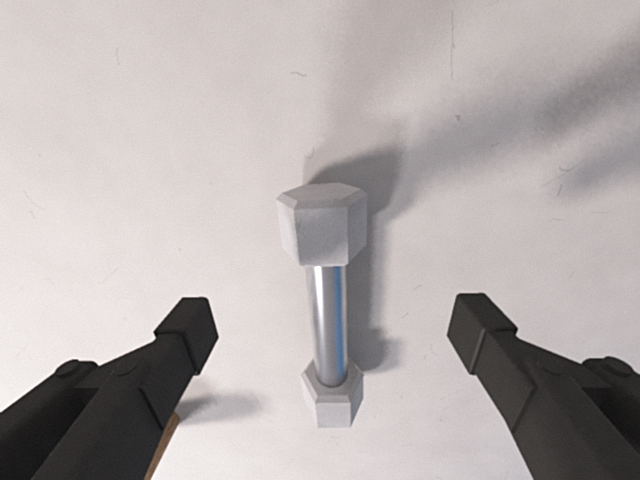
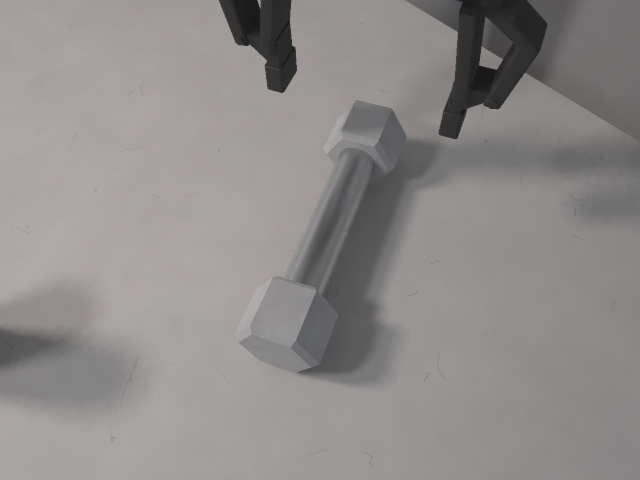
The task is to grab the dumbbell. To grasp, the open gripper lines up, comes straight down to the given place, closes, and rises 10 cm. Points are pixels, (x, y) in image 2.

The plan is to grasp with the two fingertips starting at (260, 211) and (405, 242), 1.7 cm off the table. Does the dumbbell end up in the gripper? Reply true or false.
true
